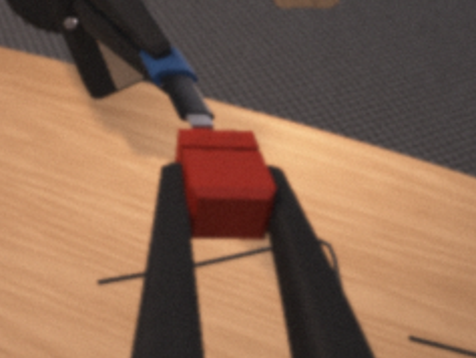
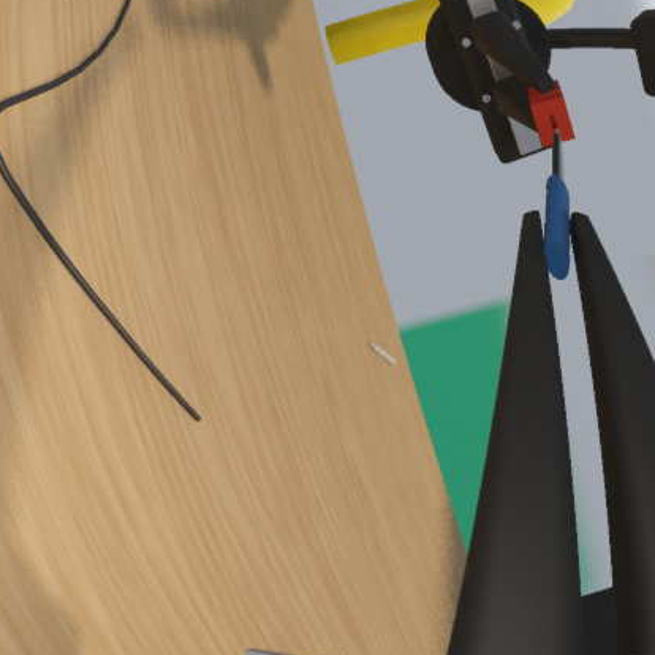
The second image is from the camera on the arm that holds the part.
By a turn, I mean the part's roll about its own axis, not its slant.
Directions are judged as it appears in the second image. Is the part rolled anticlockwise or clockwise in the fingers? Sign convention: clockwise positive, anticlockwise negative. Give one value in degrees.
-22
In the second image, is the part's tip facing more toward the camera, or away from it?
Away
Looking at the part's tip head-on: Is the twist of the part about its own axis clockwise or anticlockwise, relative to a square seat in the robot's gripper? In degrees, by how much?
Clockwise, 22°
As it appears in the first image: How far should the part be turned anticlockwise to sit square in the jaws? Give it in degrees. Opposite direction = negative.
22
